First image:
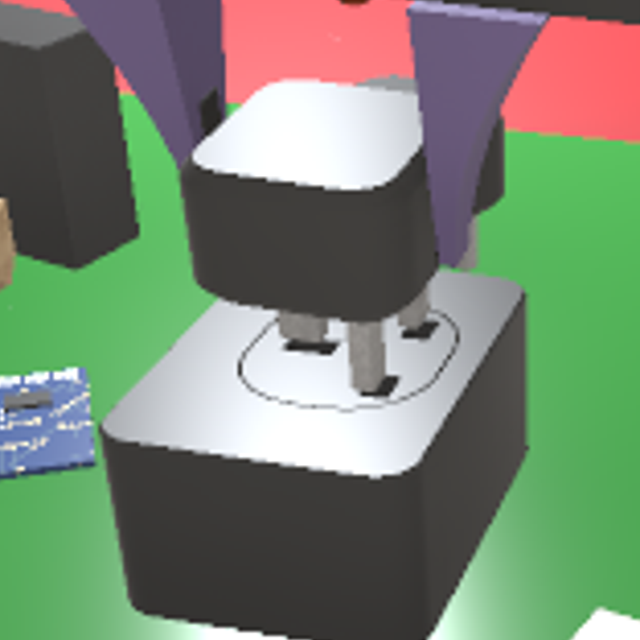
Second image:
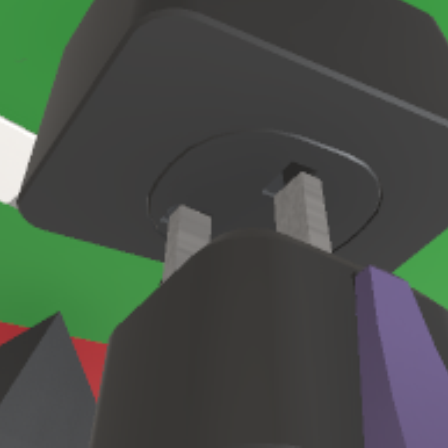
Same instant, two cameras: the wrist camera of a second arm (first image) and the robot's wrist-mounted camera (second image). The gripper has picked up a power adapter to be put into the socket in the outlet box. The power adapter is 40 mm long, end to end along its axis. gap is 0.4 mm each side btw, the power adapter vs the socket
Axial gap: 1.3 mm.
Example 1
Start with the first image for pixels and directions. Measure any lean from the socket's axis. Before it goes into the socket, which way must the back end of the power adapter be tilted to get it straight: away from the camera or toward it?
The back end must be tilted 4° away from the camera.

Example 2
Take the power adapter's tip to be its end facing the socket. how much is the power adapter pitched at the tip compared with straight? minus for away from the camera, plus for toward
-4°

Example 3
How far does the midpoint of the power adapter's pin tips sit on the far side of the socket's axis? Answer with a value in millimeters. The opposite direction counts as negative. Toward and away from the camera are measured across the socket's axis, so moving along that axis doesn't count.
0.7
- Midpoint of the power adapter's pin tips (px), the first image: (343, 342)
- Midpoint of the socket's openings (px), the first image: (350, 350)
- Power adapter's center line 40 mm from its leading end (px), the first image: (323, 133)
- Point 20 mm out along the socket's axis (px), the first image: (342, 247)
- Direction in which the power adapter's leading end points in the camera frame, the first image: [0.00, 0.79, 0.62]
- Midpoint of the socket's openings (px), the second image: (265, 205)
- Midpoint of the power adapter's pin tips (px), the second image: (271, 208)
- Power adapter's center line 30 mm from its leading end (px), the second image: (285, 443)
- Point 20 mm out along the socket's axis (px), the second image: (281, 340)
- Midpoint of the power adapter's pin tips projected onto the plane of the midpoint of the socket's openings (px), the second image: (270, 201)
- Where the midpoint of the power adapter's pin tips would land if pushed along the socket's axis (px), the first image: (343, 349)

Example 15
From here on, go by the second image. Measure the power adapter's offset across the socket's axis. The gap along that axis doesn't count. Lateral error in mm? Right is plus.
1.0 mm

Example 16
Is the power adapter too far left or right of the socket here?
right
